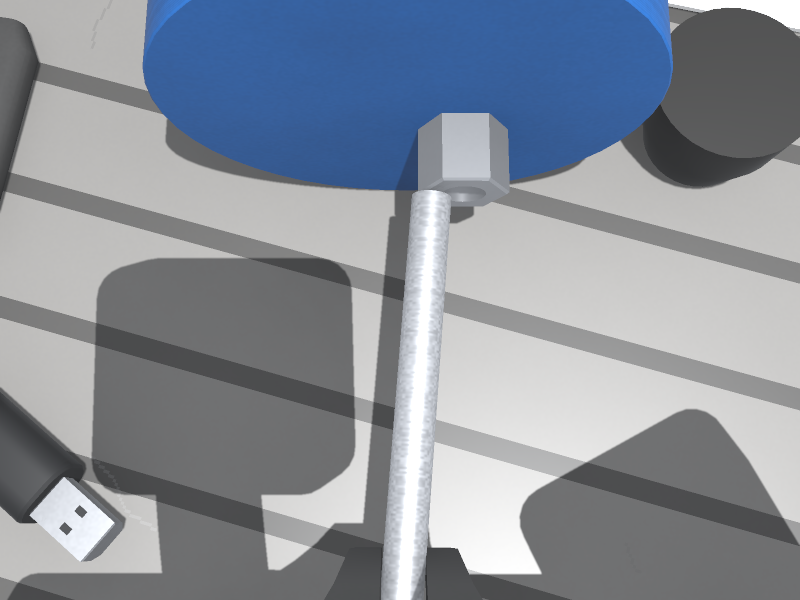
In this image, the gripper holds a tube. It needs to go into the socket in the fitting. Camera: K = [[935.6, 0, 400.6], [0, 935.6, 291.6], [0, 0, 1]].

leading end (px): (431, 197)
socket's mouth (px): (463, 194)
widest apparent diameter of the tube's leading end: 39 px
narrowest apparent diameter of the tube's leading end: 14 px
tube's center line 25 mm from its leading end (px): (419, 352)
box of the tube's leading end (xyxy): [412, 190, 451, 204]
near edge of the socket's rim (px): (464, 186)
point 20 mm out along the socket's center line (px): (465, 318)
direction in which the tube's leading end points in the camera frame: [0.08, -0.97, 0.25]
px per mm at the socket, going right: 6.4
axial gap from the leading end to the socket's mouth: 0.4 mm
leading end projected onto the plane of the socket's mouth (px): (431, 194)
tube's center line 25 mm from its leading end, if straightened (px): (432, 353)

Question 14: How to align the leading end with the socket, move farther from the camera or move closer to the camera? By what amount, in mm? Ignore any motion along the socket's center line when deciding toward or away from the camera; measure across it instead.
0.1 mm closer

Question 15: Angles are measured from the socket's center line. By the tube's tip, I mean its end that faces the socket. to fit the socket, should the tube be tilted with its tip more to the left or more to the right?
left

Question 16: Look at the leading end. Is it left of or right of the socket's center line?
left

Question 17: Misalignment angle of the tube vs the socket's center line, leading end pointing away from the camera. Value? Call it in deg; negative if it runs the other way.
0
